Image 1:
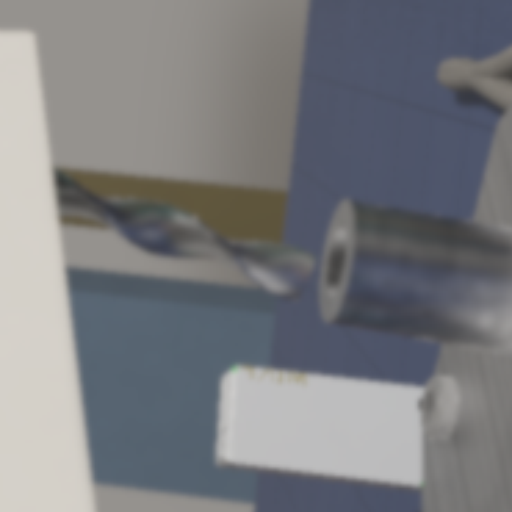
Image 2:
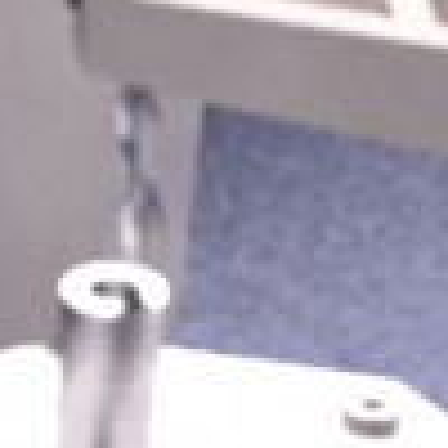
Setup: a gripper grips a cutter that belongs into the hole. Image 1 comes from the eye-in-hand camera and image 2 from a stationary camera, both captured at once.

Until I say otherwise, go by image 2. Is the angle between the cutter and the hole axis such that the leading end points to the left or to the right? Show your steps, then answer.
Leading end at (144, 264)
10 mm back along its center line: (138, 150)
If it were straight, that would be at (153, 154)
The difference has a component of 15.2 px to the left
At about 12.43 px/mm, that's 15.2 / 12.43 = 1.2 mm
Its rear end leans asin(1.2 / 10) = 7° that way, so its leading end points to the right
Answer: Right

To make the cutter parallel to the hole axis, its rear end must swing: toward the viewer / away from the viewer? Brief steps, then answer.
If it were straight, the cutter would be seen about 63° from end-on
It's seen about 69° from end-on
Its rear end leans 69 - 63 = 6° away from the viewer, so its leading end points toward the viewer
Answer: Toward

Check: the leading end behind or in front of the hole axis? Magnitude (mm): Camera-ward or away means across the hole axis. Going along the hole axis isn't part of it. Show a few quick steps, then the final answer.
Image 2: leading end at (144, 264), hole at (114, 289)
Image 1: leading end at (305, 278), hole at (336, 260)
Let g be the gap along the axis, d the offset away from image 2's camera, and s the offset to the right in image 2
s ≈ 2.3 mm
In image 2 it looks 2.2 mm out along the axis: 0.89 g + 0.46 d = 2.2
In image 1 it looks 1.8 mm out along the axis: 0.97 g - 0.18 d - 0.13 s = 1.8
Solving: g = 2.2 mm, d = 0.4 mm
Answer: 0.4 mm behind
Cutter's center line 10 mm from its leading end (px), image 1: (164, 230)
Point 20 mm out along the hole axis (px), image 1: (48, 210)
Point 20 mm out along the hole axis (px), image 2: (131, 67)
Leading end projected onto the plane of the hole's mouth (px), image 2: (142, 288)
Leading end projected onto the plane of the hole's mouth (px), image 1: (339, 284)

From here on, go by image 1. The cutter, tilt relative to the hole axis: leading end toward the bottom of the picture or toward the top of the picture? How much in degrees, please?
9 degrees down

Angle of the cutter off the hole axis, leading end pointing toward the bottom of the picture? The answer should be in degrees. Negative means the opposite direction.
+9
